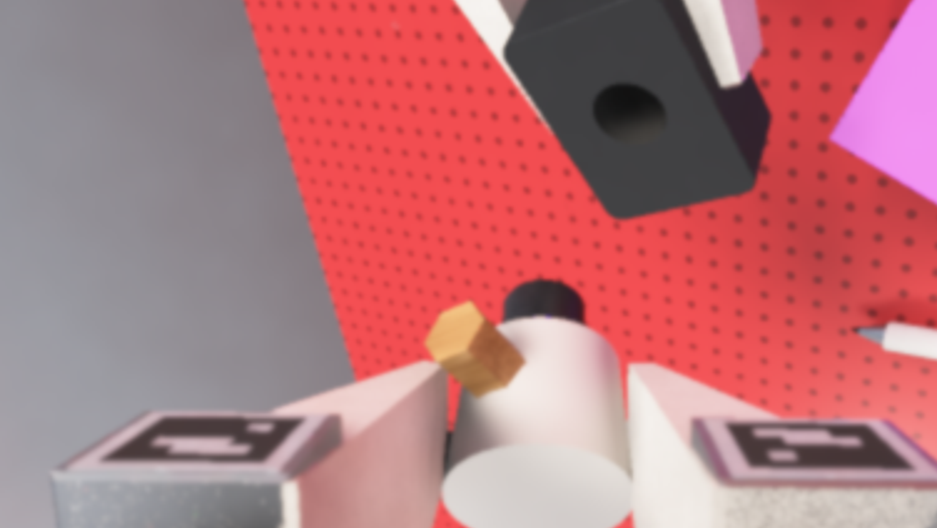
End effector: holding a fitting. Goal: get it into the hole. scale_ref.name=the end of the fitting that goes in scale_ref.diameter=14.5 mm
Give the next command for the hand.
Tilt the fitting's tail end 14° to the left and 7° away from the viewer, pivoting on its tip. Shift the fitting 2.5 mm to the right and 4.1 mm away from the viewer. Then guide it straight in.
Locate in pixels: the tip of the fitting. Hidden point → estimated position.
[544, 306]
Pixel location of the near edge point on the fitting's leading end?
[552, 279]
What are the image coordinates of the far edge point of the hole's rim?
[619, 141]
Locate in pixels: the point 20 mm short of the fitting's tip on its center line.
[541, 398]
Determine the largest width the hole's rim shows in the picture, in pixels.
76
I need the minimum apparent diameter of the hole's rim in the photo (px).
59
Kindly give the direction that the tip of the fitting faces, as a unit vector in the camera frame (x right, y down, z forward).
[0.01, -0.80, 0.60]
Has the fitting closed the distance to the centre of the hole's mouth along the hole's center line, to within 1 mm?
No
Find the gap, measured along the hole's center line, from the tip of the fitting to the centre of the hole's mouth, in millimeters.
57.0
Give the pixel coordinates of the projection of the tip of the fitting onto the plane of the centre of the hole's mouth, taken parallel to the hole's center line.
[623, 96]
